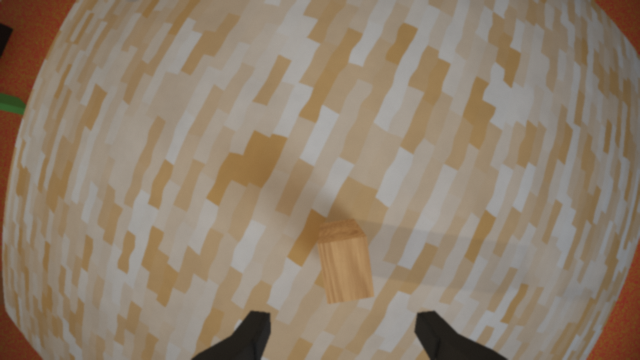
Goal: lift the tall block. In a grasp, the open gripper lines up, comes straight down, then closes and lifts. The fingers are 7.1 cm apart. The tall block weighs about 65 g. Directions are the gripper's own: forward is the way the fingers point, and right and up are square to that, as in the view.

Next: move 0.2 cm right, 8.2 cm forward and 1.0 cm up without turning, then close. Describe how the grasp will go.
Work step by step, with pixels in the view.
Open fingertips: (294, 259) and (387, 260)
Their height above the table: 5.0 cm
Way in: clear.
The fingers overlap it by 3.3 cm from their tips.
Width at the pads: 3.2 cm
Once gripped, the pads press on it about 10° from head-on.
Weight: about 65 g
Center of mass: (343, 254), 0.3 cm horizontally from the middle of where it's gripped
The pads can hold that.
Answer: It's held firmly, and lifts cleanly.

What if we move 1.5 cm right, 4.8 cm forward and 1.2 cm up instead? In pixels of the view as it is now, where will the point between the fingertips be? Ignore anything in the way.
(364, 271)

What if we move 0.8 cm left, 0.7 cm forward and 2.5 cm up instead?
(329, 273)
